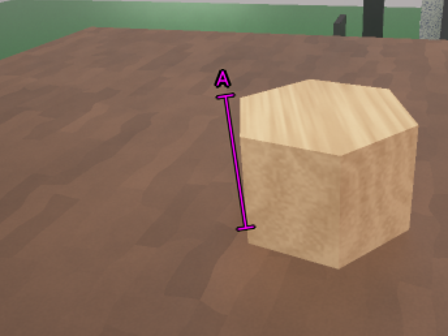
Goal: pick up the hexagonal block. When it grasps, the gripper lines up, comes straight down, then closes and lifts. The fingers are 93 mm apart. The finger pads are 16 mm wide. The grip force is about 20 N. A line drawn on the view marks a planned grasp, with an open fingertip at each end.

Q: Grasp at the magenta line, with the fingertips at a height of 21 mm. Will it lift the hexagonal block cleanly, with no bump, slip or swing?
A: No.
